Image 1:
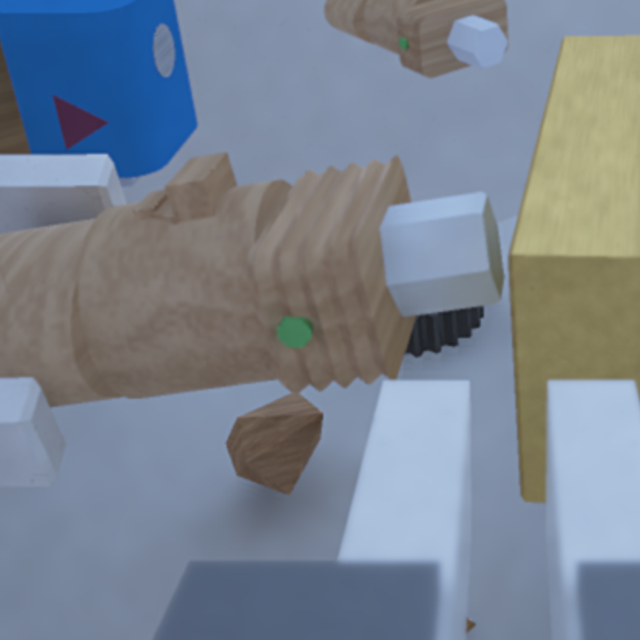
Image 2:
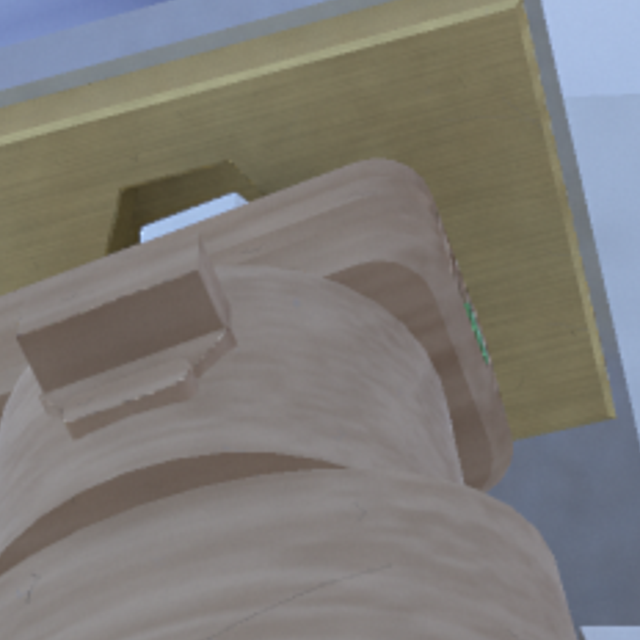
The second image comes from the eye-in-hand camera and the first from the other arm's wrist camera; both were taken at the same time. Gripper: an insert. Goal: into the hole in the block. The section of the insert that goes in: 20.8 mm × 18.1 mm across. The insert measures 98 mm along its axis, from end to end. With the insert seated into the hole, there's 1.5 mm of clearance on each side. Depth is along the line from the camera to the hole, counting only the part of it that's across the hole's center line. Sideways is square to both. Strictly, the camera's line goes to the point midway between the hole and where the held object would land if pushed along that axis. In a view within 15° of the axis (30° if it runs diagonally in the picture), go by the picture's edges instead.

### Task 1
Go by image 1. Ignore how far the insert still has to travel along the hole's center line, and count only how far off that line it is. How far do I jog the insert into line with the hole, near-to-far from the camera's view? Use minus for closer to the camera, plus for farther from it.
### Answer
+3 mm

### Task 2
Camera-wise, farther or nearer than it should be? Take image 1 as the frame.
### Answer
Nearer

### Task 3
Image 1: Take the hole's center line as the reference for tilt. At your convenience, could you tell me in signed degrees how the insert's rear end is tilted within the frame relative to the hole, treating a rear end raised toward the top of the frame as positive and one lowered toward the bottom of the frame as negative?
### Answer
-10°

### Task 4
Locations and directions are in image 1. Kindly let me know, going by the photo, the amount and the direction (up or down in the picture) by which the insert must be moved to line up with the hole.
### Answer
Up, 1 mm
